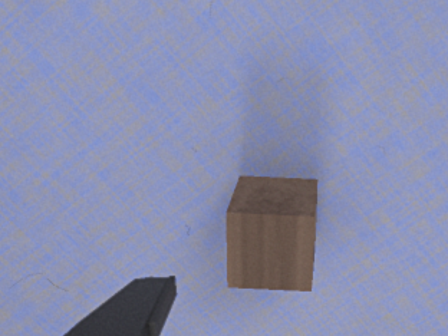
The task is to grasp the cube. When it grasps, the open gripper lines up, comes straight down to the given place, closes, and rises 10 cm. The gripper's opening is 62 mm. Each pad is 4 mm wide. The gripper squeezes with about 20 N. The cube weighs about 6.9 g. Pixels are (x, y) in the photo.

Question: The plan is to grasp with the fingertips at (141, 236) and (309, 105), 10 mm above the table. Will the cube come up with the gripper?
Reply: No.
